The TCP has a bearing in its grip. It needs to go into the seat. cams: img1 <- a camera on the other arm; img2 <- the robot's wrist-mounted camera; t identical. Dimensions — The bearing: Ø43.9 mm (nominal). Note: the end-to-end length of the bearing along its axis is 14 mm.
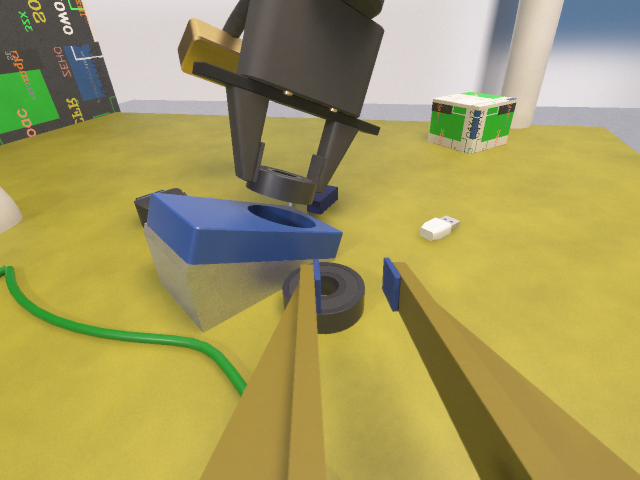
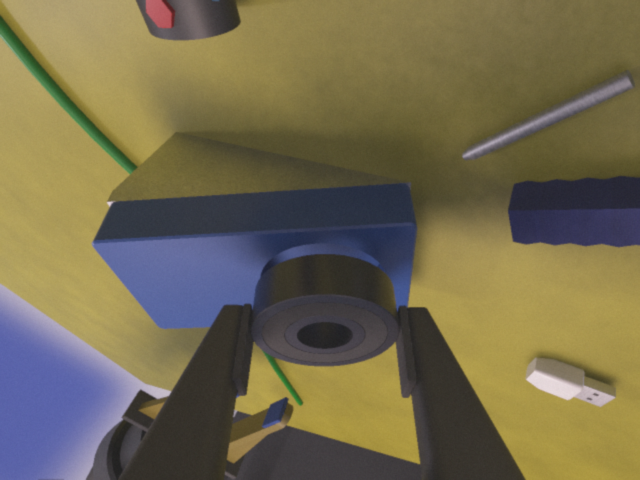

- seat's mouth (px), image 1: (282, 215)
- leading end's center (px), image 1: (279, 194)
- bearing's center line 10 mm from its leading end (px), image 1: (283, 179)
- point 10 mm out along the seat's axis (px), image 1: (285, 200)
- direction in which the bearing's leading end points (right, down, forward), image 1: [-0.27, 0.92, 0.27]
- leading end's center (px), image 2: (324, 297)
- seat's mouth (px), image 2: (323, 283)
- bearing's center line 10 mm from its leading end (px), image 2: (324, 325)
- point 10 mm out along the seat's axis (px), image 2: (323, 308)
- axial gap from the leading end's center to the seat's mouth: 12 mm
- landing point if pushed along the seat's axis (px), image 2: (324, 267)
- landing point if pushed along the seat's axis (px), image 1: (275, 211)
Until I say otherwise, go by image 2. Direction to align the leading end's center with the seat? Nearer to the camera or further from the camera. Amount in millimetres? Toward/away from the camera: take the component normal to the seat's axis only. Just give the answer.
10 mm further
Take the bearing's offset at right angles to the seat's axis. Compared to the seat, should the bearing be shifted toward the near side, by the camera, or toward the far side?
Toward the far side, 10 mm.
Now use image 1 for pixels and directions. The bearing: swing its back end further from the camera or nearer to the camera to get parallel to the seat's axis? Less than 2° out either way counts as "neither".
neither
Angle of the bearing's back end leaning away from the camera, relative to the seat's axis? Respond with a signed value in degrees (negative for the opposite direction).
1
